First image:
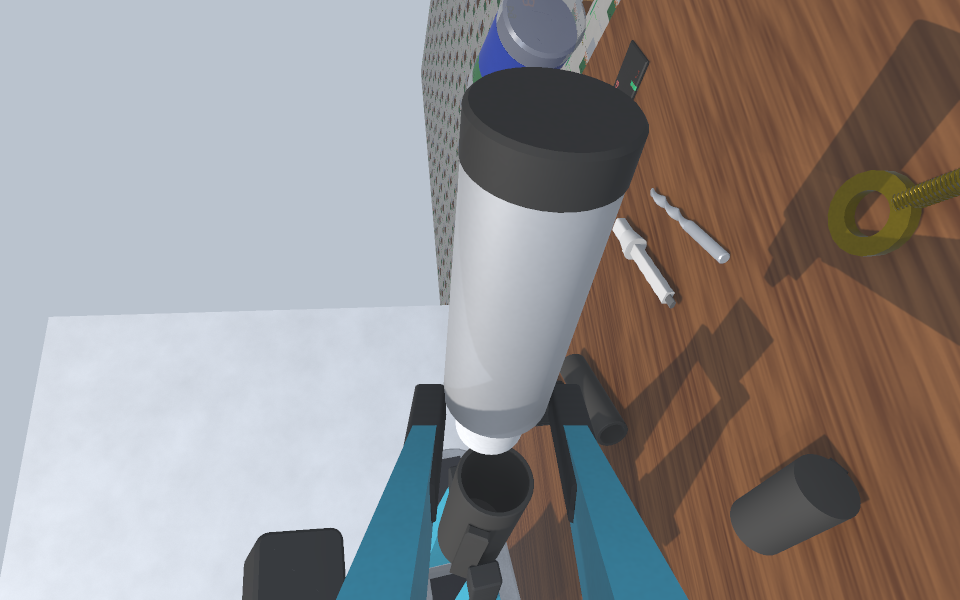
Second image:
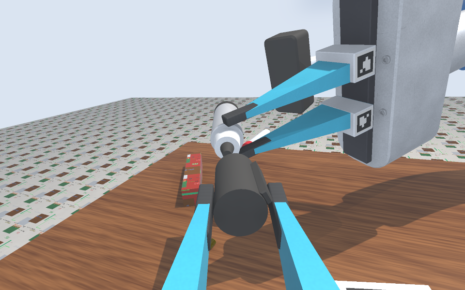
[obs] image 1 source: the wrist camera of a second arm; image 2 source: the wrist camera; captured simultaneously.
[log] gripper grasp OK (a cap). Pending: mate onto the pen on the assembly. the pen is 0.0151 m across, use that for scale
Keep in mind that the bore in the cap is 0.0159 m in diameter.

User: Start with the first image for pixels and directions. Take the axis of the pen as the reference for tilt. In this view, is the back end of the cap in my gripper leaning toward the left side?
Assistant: Yes
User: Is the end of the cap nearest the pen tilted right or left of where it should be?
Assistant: right
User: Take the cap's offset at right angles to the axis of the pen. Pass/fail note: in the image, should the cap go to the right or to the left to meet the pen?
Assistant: To the left
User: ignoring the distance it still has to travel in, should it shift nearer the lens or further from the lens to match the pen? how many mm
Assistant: further from the lens, 1.7 mm
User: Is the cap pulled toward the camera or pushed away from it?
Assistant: pulled
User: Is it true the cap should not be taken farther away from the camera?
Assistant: No
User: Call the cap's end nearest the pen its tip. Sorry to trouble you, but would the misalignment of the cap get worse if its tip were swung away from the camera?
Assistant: Yes
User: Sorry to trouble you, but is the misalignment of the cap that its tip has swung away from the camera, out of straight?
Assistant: Yes
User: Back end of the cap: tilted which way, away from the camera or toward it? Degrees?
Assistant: Toward the camera, 4.0°
